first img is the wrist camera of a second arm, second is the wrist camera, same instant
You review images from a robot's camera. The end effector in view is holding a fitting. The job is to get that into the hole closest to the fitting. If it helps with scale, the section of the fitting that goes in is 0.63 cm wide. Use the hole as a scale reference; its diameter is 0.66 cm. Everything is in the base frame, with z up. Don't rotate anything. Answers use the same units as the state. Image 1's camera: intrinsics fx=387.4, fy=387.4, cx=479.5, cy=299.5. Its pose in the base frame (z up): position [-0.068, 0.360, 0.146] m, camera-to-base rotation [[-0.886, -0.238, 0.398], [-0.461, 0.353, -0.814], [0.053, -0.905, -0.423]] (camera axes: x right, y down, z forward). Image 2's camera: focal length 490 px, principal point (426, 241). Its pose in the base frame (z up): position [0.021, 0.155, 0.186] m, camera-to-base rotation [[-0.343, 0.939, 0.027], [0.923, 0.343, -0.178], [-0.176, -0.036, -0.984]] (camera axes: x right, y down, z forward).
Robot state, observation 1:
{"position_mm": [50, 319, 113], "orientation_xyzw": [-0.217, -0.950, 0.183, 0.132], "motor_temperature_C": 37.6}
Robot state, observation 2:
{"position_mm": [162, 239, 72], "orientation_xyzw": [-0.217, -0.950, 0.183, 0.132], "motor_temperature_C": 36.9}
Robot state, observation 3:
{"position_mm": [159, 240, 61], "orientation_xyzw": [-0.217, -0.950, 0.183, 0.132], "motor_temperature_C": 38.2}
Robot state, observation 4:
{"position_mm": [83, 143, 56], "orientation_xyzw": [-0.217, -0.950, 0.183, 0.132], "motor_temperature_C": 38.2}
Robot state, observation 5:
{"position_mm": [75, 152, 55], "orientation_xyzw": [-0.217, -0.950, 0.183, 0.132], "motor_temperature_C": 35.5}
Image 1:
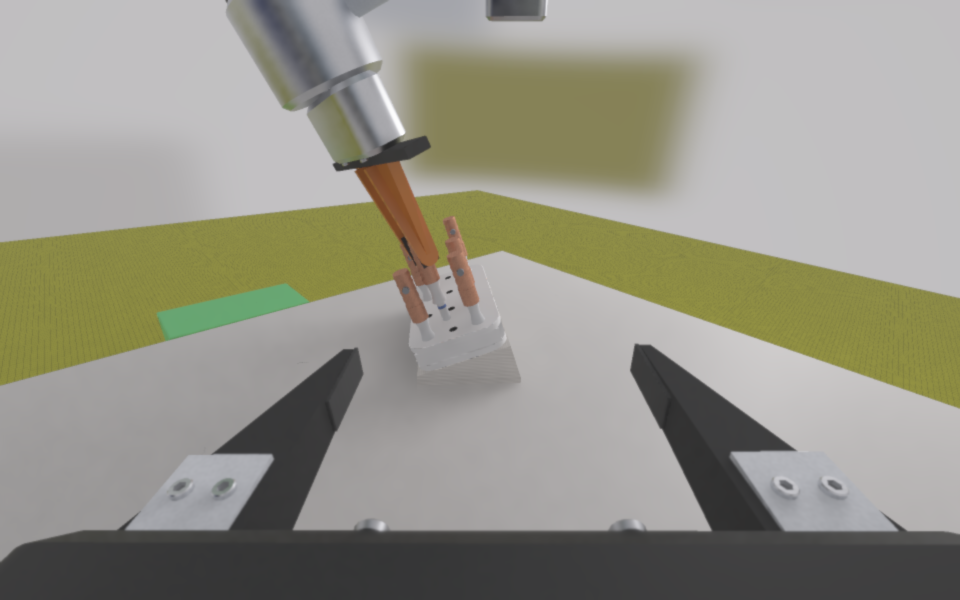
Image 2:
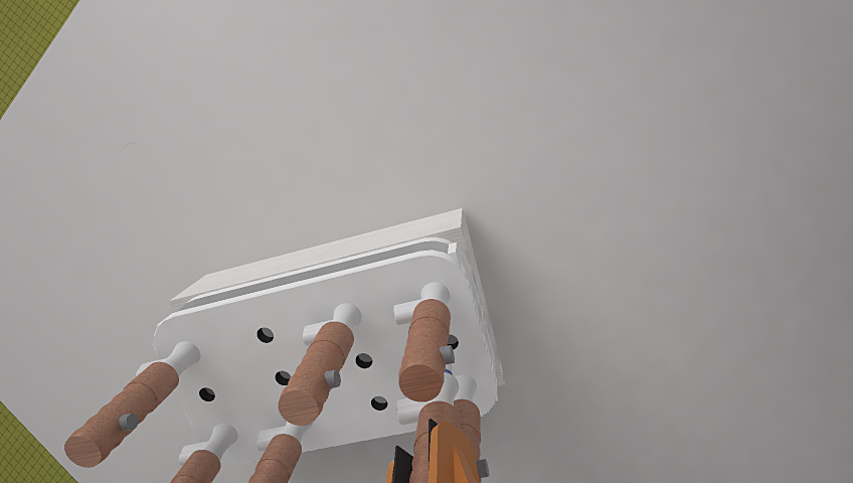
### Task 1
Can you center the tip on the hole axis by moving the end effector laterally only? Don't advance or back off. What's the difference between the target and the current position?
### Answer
[-2, 1, 1]
